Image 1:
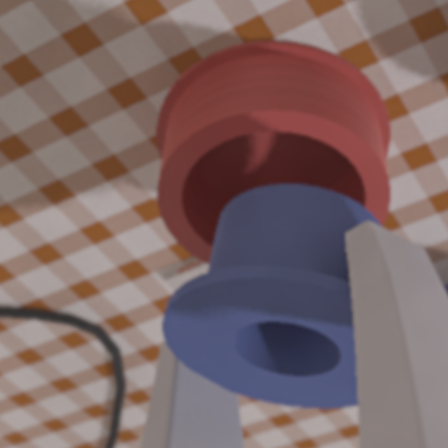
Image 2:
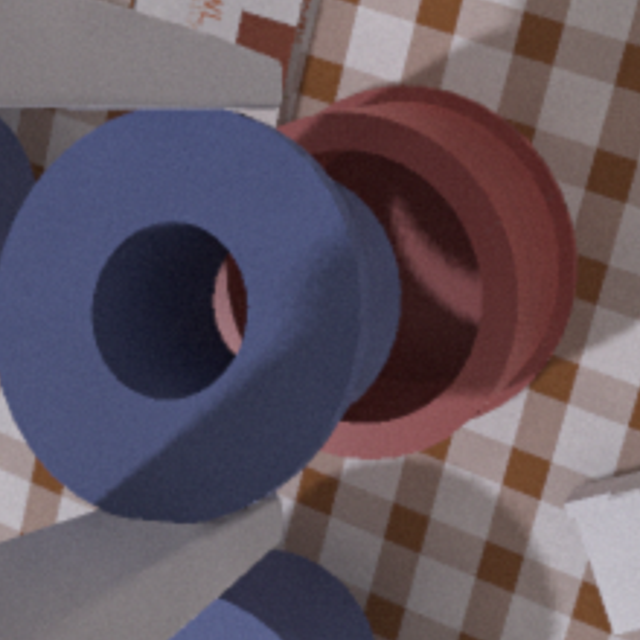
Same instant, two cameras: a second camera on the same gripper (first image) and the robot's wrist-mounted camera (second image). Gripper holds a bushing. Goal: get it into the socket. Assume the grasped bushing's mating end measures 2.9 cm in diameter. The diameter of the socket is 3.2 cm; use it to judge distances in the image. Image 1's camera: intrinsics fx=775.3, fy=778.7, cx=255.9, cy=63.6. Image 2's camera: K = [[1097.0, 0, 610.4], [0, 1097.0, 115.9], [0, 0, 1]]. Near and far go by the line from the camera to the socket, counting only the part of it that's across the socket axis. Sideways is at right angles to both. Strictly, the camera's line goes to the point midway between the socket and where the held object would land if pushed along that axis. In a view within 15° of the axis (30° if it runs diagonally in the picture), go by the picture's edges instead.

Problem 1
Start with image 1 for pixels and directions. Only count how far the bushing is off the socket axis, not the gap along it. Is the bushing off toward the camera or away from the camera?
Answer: away from the camera
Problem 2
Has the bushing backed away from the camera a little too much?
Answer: Yes
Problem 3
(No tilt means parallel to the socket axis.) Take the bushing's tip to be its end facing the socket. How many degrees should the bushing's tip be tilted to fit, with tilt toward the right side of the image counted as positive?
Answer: -8°
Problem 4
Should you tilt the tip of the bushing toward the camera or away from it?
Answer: away
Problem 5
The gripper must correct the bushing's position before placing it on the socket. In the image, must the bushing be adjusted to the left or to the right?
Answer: To the left
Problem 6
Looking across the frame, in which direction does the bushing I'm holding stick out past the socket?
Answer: To the right.
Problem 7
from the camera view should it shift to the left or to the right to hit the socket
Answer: to the left
